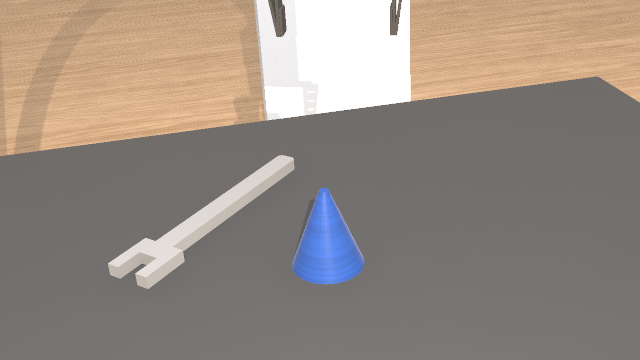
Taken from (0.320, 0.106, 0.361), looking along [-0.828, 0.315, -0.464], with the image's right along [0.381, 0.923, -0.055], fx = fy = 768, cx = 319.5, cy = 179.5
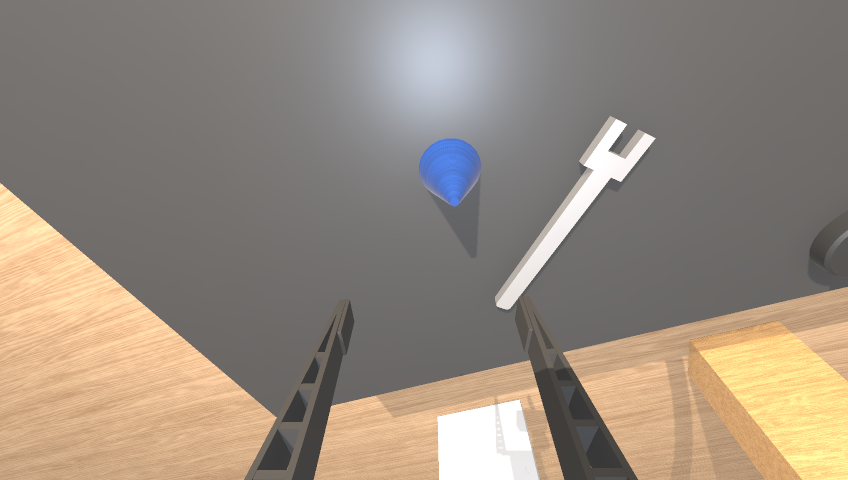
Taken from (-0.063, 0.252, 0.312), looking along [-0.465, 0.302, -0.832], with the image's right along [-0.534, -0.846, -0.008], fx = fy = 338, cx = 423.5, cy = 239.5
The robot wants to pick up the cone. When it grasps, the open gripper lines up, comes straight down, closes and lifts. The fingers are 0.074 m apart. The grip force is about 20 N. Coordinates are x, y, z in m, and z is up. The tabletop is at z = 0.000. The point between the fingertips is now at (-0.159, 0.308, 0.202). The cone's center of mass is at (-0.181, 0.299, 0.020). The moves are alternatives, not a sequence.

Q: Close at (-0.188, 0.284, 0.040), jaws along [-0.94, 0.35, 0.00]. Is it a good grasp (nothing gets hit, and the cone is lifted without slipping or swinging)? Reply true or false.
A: false

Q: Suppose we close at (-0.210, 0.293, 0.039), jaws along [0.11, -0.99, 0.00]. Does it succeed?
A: No.

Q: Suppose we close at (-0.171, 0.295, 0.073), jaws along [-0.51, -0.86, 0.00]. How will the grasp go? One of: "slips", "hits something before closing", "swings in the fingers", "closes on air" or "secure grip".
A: closes on air

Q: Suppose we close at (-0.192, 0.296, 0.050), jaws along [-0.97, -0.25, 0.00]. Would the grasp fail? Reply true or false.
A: false

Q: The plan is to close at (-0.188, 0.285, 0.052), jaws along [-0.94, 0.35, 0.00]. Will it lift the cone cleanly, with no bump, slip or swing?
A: No

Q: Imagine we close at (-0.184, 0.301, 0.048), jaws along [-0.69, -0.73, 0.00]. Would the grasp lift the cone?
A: Yes
